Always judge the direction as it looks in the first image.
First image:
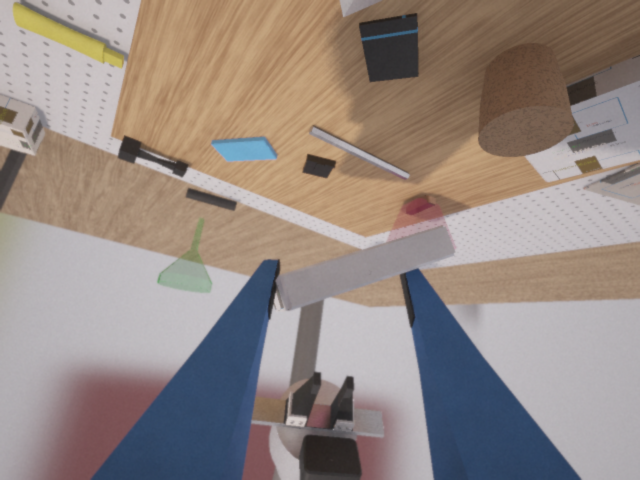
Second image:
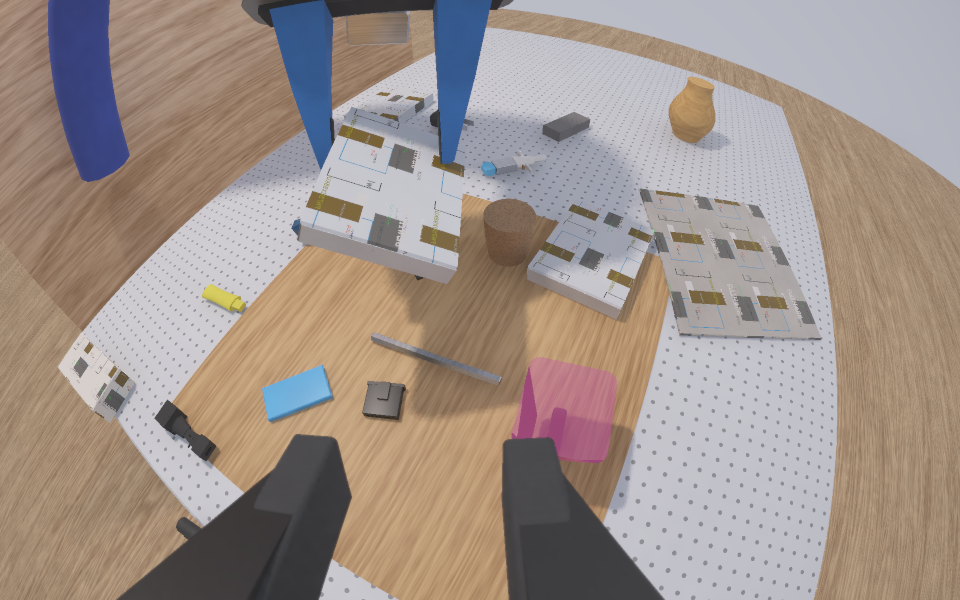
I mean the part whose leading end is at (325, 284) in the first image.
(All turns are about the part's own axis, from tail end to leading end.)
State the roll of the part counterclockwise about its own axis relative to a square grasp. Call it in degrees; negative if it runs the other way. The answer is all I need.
22
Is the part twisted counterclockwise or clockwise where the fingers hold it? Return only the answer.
Counterclockwise
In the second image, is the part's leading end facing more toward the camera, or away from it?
Toward
